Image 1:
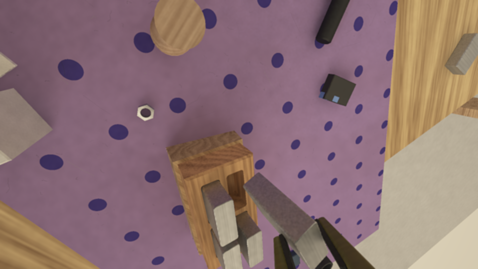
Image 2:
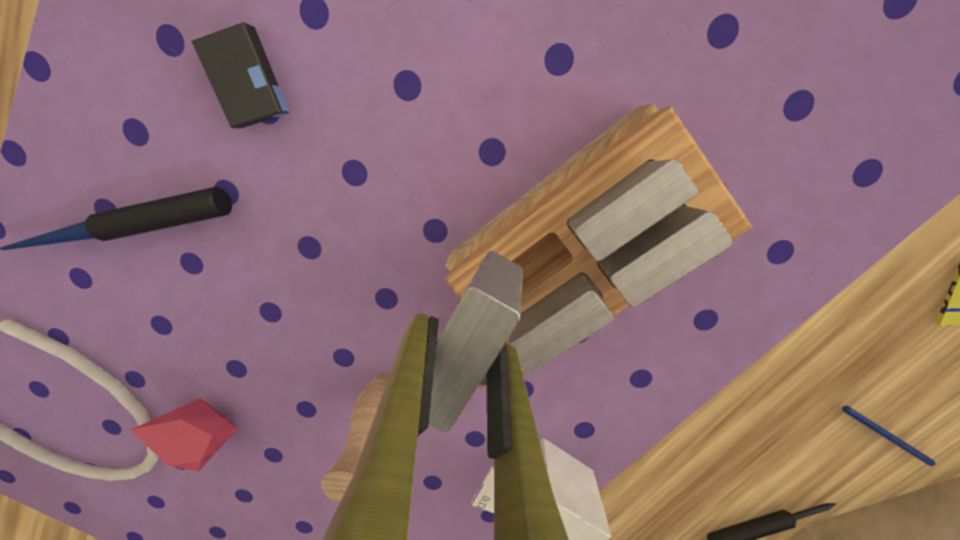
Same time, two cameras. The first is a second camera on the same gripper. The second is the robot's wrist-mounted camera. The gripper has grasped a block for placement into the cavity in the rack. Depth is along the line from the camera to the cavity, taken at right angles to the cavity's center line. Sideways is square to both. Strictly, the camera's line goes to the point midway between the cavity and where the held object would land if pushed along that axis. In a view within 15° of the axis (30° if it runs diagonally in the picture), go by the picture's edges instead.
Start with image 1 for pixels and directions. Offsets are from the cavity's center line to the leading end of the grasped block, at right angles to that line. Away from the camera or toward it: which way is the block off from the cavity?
toward
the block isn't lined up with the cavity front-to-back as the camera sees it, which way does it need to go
back, away from the camera
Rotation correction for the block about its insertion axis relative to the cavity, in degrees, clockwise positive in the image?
+23
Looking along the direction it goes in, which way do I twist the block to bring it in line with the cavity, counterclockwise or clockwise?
Twist it 23° clockwise.
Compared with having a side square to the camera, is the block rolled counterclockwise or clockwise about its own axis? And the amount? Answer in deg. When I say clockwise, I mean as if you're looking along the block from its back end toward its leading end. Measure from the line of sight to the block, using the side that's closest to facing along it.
clockwise, 7°
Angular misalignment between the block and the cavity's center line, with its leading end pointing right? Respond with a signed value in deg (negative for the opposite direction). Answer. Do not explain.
0
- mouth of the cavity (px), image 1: [237, 191]
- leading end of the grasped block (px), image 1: [261, 194]
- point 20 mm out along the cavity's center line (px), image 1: [252, 210]
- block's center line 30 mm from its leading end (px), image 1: [298, 232]
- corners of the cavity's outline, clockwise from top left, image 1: [225, 176], [243, 169], [246, 205], [231, 213]
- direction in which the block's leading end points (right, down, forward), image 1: [-0.49, -0.34, 0.80]
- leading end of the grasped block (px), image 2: [480, 303]
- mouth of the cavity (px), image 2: [525, 273]
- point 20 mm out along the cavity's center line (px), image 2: [524, 289]
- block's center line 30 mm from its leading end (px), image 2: [464, 345]
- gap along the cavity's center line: 23.1 mm
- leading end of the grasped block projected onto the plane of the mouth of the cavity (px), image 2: [488, 282]
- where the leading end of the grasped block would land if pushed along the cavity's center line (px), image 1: [241, 174]
